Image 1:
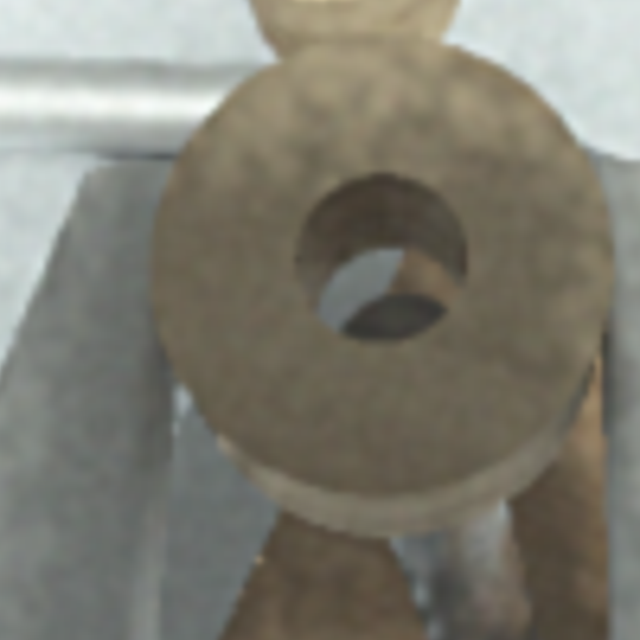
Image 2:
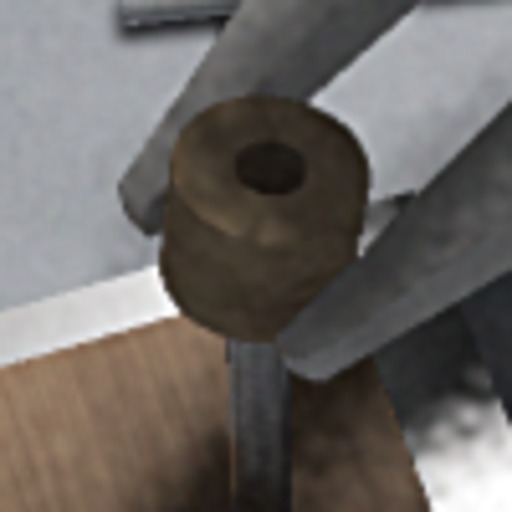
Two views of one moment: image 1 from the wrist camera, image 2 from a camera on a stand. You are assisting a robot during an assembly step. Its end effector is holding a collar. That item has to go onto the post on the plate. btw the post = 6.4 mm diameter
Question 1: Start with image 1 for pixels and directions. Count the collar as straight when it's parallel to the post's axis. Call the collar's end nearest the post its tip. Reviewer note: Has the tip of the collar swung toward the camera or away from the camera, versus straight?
The tip has swung 14° away from the camera.
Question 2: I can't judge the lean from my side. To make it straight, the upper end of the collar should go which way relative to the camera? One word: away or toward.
away
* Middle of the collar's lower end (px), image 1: (392,324)
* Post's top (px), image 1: (400,355)
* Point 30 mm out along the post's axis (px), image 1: (306,34)
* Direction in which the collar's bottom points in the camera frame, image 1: [0.00, 0.37, 0.93]
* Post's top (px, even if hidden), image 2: (257,287)
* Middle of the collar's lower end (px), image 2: (256,271)
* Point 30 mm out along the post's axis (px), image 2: (253,128)
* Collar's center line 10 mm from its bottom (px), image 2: (266,200)
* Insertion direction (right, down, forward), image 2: [0.02, 0.52, 0.85]
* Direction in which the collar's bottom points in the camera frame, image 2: [-0.09, 0.70, 0.71]
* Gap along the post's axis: 3 mm
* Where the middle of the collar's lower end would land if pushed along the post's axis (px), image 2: (256,288)
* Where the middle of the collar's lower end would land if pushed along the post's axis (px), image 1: (400,354)
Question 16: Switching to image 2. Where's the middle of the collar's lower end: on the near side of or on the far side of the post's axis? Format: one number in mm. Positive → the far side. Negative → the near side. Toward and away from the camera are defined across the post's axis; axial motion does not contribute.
0
